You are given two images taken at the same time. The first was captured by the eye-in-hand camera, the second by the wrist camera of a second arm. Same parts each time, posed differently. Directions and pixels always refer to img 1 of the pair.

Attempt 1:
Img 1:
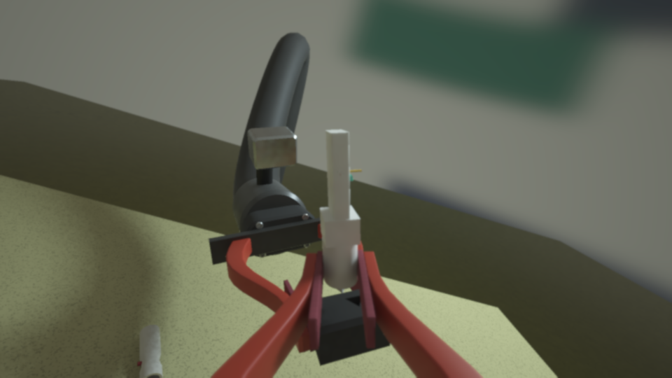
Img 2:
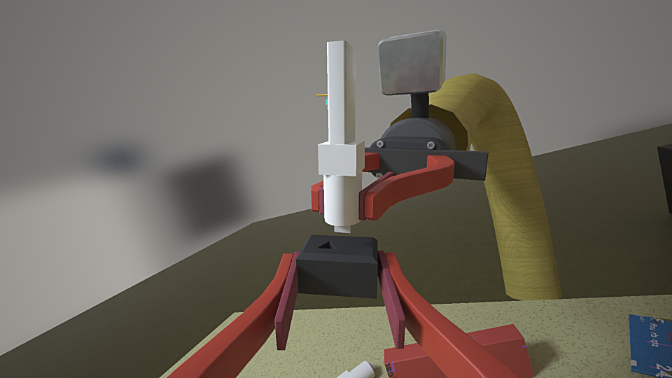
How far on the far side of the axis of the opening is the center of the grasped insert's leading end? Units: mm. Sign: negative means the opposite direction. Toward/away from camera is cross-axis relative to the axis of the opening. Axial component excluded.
-1.6
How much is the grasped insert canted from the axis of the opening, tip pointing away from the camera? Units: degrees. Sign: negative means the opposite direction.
0
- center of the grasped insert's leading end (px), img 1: (340, 288)
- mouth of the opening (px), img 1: (355, 299)

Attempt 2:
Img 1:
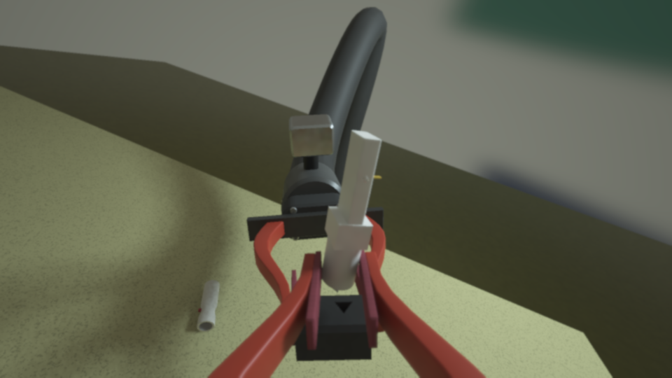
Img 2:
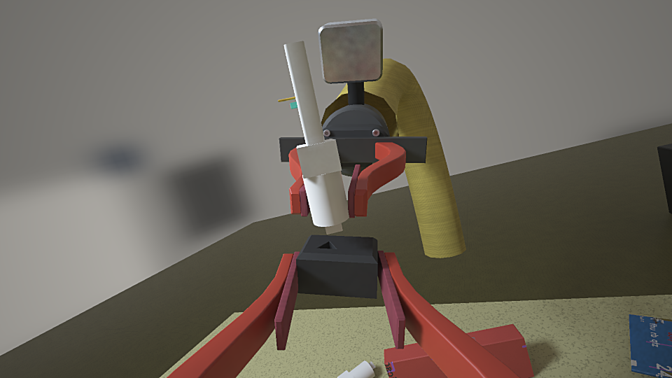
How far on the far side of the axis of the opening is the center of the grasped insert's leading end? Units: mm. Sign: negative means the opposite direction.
2.5
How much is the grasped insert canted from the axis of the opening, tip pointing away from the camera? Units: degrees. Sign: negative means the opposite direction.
0
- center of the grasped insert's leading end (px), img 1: (335, 287)
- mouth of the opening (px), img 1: (343, 305)

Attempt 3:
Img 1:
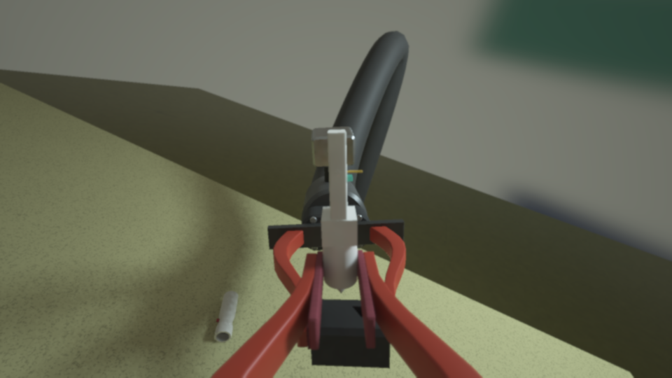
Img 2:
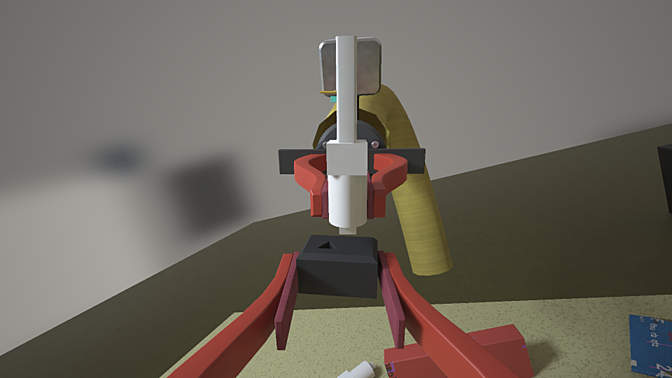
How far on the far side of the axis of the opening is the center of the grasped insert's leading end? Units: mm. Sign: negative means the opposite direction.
3.8
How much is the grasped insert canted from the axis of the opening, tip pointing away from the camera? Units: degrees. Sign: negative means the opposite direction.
0
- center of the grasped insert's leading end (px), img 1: (340, 288)
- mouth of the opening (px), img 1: (361, 309)

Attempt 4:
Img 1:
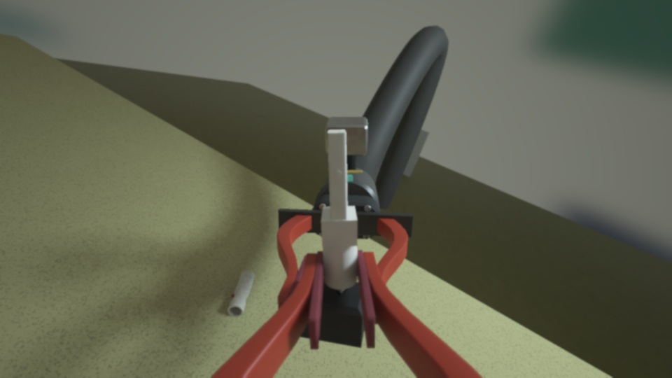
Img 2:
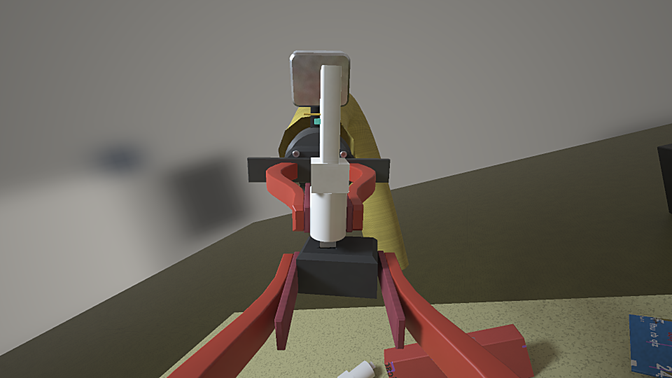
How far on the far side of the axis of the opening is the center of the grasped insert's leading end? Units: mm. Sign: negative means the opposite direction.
0.0
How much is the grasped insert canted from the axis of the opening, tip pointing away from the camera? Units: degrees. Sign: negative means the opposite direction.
0
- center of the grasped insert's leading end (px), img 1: (340, 288)
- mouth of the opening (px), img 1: (341, 289)

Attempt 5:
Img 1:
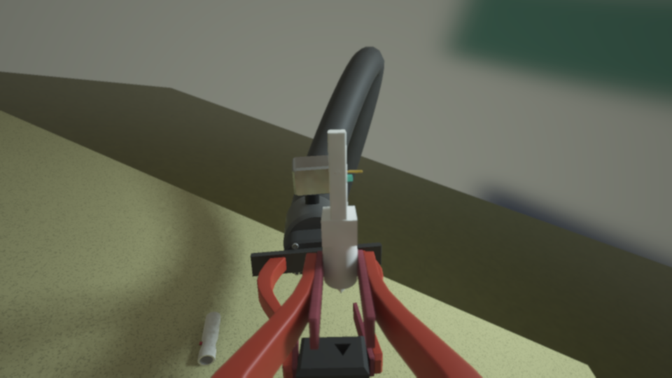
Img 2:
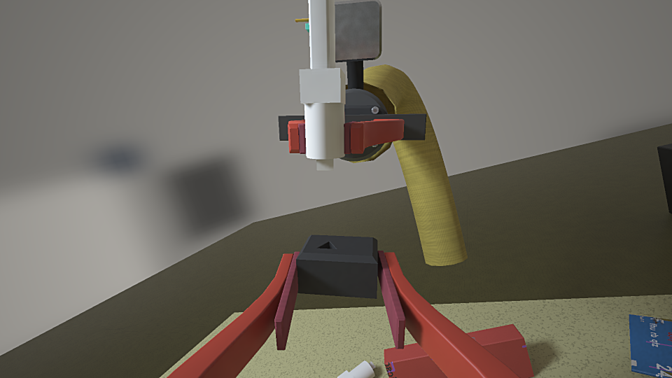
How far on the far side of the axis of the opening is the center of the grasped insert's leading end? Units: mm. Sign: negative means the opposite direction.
0.0
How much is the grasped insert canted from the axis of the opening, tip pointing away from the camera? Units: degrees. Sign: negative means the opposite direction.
0
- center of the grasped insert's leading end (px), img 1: (340, 288)
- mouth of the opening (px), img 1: (342, 347)
